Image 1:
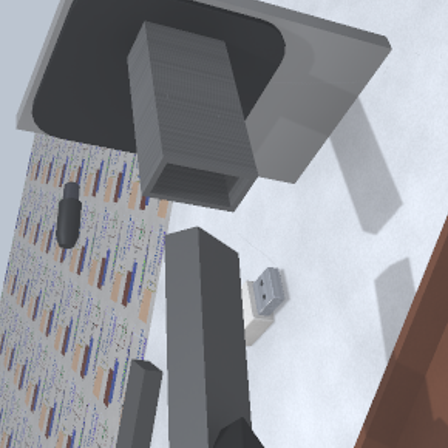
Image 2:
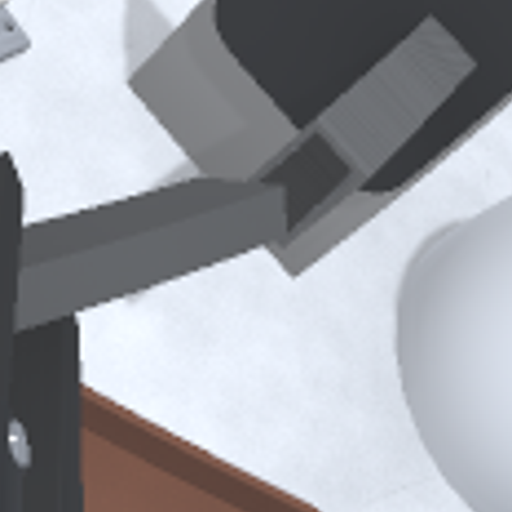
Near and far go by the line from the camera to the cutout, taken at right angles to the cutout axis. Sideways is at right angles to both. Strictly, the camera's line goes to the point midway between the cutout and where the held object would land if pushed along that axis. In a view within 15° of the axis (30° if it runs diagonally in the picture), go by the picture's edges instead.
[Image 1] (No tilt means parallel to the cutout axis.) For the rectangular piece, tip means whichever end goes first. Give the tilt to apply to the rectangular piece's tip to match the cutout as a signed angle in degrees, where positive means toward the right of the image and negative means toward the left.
-6°

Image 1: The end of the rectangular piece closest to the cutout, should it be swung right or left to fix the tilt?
It should be swung left.

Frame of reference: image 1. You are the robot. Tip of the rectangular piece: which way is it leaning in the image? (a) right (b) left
a

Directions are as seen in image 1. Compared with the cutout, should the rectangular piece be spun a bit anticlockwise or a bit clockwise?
anticlockwise

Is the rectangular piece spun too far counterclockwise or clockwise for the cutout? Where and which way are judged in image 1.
Clockwise

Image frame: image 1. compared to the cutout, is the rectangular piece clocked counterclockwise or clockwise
clockwise

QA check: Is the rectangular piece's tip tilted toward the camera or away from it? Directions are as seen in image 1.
The tip is tilted 14° toward the camera.

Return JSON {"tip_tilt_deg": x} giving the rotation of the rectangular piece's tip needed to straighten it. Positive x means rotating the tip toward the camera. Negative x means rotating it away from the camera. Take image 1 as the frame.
{"tip_tilt_deg": -14}

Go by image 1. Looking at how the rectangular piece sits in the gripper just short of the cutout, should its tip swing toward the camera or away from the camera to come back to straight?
Its tip should swing 14° away from the camera.

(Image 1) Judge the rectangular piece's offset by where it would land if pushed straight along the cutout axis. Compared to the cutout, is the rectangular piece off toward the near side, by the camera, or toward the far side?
Toward the far side, 3.6 mm.

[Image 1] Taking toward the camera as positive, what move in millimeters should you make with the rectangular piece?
3.6 mm

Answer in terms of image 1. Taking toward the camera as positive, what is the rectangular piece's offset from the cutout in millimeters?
-3.6 mm

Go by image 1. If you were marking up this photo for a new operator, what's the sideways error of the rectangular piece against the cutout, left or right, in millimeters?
Left, 1.8 mm

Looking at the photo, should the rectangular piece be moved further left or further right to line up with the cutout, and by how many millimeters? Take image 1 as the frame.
Further right, 1.8 mm

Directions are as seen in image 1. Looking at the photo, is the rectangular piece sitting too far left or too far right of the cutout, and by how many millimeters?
Too far left, 1.8 mm
